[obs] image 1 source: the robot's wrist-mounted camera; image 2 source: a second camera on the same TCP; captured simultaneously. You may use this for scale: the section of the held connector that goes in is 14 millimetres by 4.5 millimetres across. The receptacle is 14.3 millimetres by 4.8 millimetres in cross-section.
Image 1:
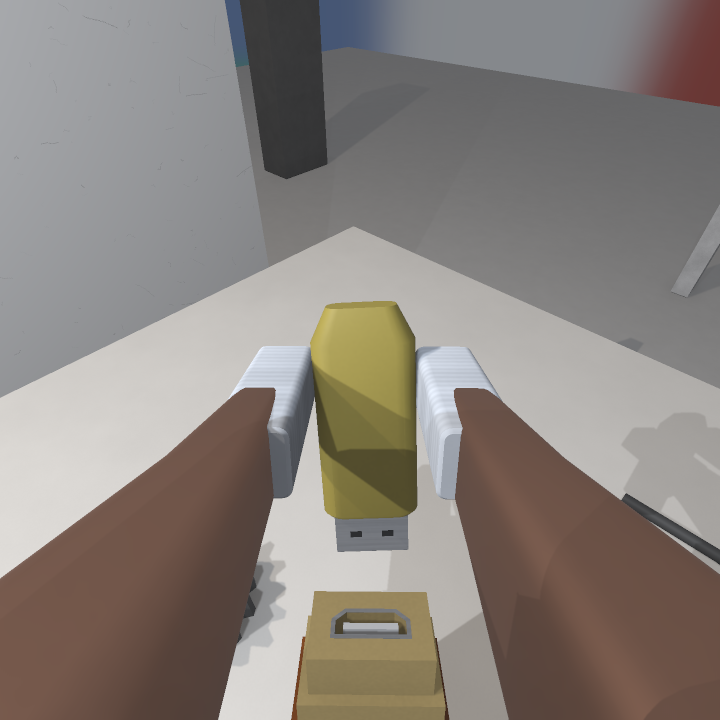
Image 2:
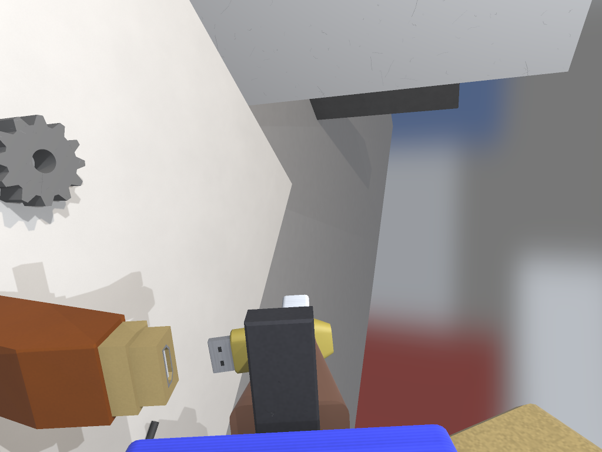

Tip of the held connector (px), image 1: [372, 543]
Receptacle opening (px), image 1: [370, 623]
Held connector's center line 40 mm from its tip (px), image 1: [363, 354]
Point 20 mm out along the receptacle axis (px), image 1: [371, 546]
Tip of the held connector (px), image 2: [211, 354]
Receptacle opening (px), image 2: [168, 364]
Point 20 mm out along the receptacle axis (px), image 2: [219, 361]
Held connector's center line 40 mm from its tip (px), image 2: [310, 341]
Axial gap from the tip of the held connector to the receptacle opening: 1.52 cm
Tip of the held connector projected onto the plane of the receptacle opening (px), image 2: [173, 356]
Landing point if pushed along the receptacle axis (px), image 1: [372, 599]
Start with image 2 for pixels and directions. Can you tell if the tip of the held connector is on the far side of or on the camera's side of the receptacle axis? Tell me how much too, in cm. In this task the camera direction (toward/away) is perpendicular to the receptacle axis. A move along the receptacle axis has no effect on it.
Far side, 0.50 cm
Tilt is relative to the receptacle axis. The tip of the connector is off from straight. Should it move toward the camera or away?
away
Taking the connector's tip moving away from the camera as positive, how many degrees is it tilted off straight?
-2°
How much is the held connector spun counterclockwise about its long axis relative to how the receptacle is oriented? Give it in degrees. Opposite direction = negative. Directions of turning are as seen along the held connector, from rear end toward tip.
0
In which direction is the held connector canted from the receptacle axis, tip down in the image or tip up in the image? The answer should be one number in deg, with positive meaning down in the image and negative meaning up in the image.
4
